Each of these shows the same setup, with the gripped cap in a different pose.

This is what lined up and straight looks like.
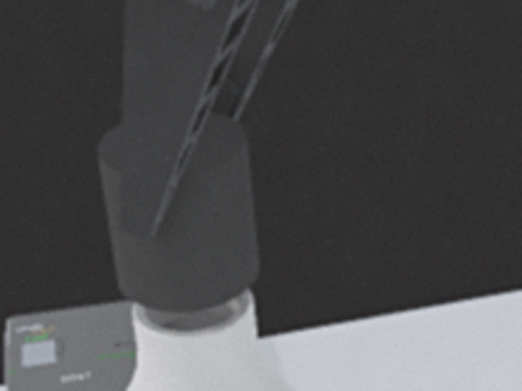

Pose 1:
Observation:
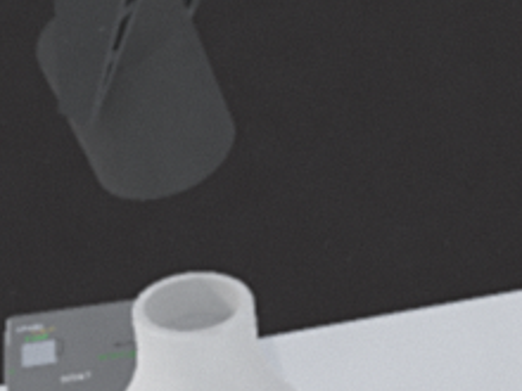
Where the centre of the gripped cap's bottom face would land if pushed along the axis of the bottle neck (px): (183, 289)
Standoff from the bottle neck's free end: 32.5 mm

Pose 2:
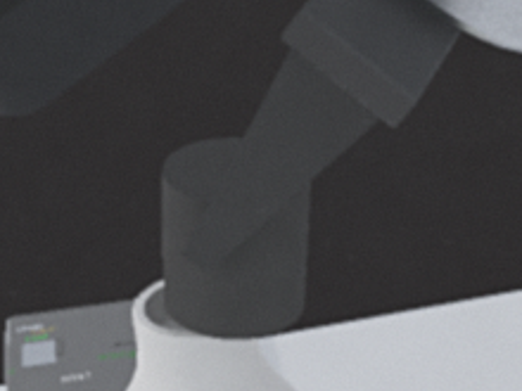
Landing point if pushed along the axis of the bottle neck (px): (234, 308)
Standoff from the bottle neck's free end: 1.7 mm

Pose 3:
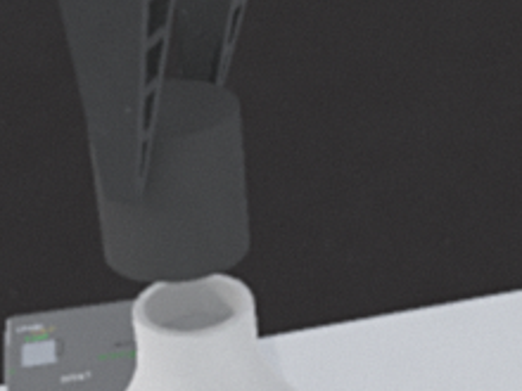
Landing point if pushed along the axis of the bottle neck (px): (185, 312)
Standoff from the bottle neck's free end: 15.3 mm

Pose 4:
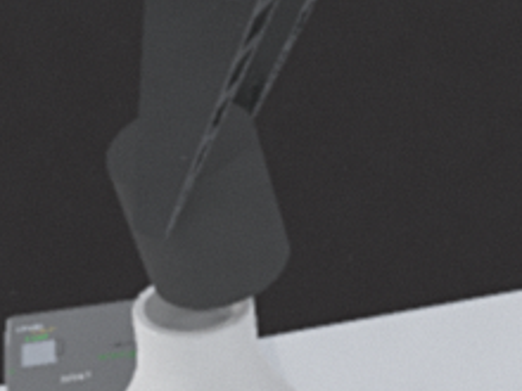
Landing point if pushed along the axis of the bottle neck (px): (225, 307)
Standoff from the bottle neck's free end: 10.6 mm

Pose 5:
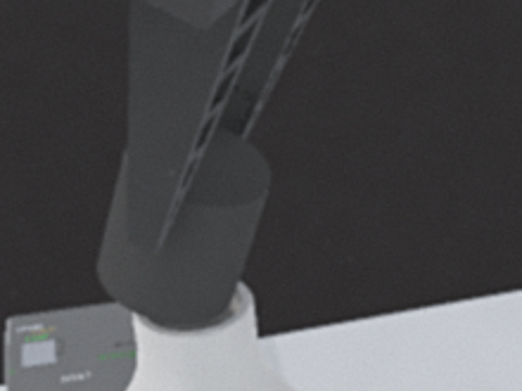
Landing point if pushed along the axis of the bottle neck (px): (169, 298)
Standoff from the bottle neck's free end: 4.9 mm

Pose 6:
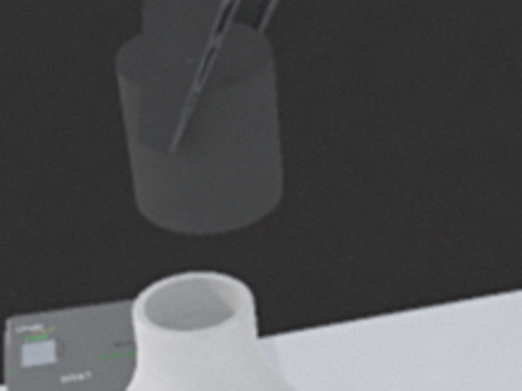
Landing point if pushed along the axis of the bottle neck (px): (222, 307)
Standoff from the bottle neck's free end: 26.6 mm

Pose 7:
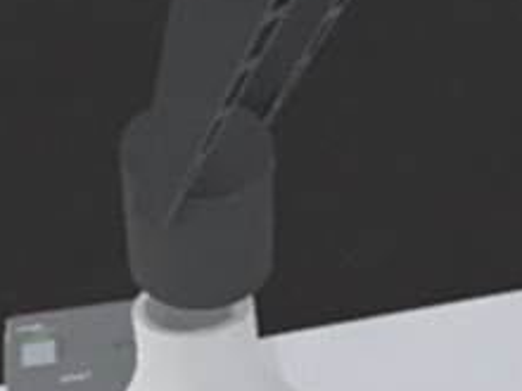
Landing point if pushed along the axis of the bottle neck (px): (206, 306)
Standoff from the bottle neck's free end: 11.2 mm
